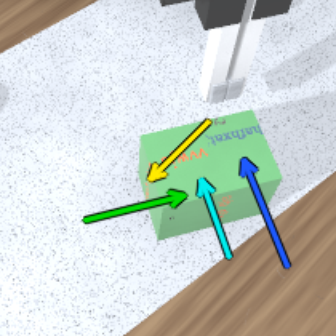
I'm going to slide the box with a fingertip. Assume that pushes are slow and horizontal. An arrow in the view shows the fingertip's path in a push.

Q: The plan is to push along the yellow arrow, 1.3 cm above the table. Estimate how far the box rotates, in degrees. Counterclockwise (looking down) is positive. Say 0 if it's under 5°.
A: 20
